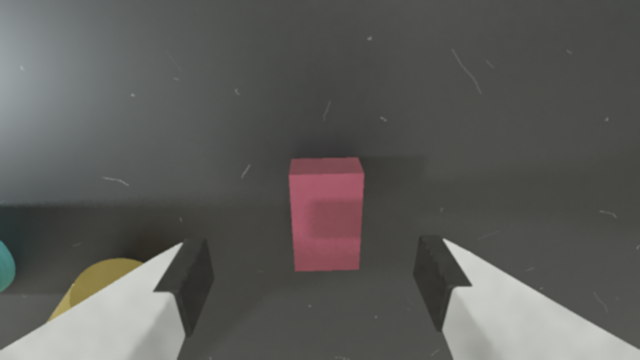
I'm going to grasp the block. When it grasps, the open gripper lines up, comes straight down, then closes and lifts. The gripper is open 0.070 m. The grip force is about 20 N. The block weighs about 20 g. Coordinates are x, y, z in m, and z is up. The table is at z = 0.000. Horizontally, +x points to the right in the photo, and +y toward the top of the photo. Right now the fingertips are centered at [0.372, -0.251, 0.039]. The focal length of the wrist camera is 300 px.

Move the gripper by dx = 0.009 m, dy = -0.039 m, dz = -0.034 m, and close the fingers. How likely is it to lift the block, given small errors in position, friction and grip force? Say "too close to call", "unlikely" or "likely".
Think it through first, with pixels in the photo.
Open fingertips: [261, 275] and [401, 273]
Their height above the table: 0.005 m
Way in: clear.
Between the pads: nothing. They close 0.005 m to the side of it.
Answer: unlikely

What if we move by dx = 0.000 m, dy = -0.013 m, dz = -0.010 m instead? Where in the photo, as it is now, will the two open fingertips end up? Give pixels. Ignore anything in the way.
[224, 268] and [403, 265]

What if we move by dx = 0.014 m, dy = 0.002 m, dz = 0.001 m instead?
[251, 255] and [456, 252]
